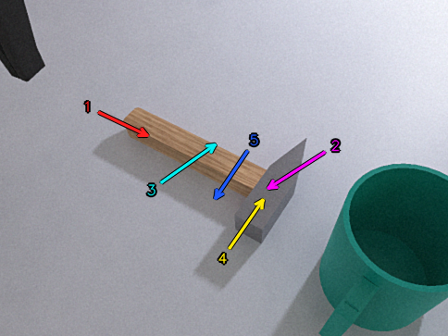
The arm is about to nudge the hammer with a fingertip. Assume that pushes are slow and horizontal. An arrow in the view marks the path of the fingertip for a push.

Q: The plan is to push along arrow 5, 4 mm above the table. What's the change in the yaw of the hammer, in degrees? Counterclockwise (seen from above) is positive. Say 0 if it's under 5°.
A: 51
